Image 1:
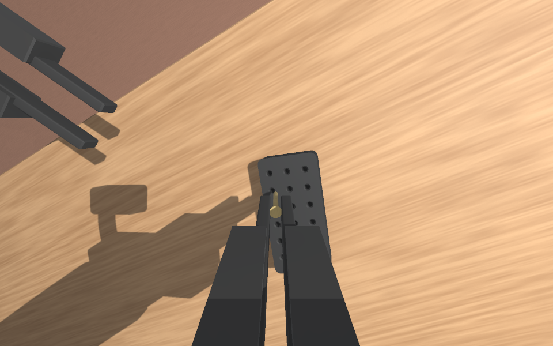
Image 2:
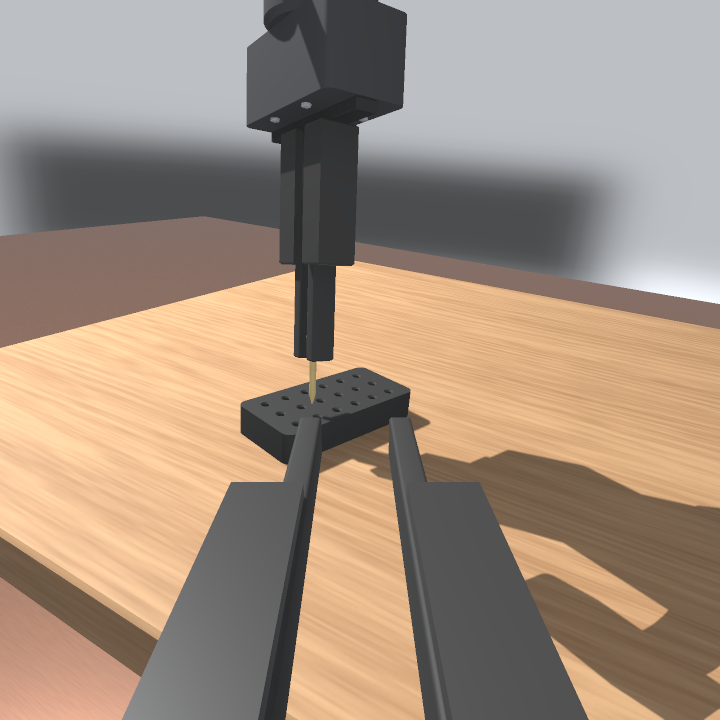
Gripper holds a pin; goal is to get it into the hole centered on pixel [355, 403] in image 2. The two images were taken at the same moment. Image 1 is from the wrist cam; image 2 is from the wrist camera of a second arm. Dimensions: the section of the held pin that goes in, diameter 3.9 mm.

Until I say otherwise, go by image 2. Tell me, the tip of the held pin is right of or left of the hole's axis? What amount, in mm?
Left, 25.5 mm
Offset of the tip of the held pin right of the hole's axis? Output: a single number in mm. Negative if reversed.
-25.5
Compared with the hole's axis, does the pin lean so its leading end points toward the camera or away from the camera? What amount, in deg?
Toward, 13.0°
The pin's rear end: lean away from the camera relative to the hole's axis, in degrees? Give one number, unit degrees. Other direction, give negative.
13.0
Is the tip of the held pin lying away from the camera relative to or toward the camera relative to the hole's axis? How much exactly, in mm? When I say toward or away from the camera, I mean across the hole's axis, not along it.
Toward, 17.5 mm
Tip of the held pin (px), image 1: (275, 191)
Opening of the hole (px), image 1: (277, 224)
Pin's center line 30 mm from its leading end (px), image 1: (275, 206)
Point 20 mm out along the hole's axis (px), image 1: (272, 234)
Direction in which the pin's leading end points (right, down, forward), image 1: [0.00, -0.26, 0.97]
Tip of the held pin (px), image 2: (312, 404)
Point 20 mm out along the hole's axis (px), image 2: (357, 373)
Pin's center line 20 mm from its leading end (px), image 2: (312, 369)
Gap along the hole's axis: 6.2 mm
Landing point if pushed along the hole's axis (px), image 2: (311, 413)
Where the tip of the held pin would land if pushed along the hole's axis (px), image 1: (277, 189)
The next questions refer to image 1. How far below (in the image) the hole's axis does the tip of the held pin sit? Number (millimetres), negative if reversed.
-30.9
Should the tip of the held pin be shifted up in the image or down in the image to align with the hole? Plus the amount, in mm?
Down, 30.9 mm
